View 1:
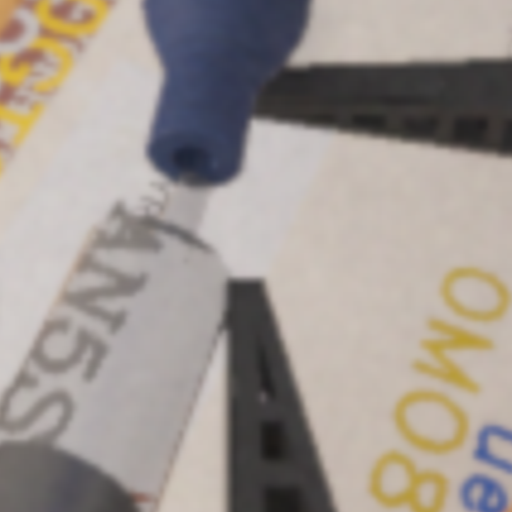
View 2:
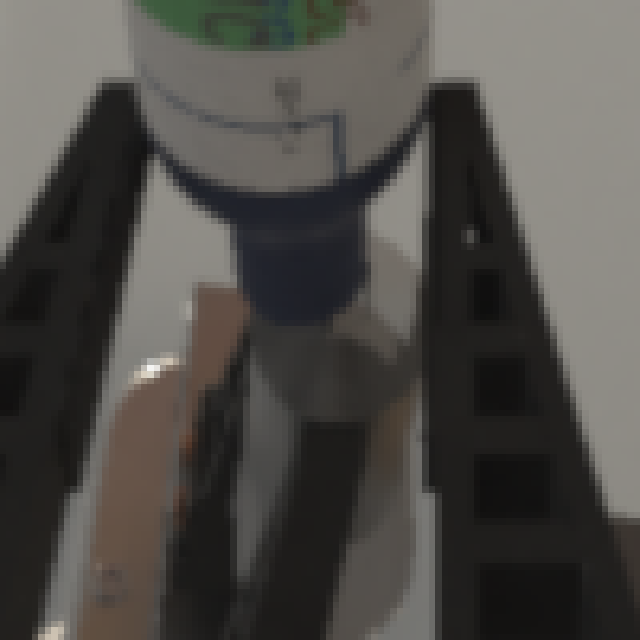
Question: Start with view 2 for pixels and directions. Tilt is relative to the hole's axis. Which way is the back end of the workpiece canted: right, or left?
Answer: It's canted left.
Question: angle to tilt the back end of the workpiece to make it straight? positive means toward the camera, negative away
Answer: +10°
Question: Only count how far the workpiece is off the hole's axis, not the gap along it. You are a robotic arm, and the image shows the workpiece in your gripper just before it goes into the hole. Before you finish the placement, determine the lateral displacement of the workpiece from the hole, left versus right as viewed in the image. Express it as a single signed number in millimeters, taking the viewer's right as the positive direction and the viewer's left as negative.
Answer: +4.3 mm
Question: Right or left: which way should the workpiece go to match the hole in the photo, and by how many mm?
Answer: Left, 4.3 mm
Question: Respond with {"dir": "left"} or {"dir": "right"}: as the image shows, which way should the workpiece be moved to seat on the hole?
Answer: {"dir": "left"}
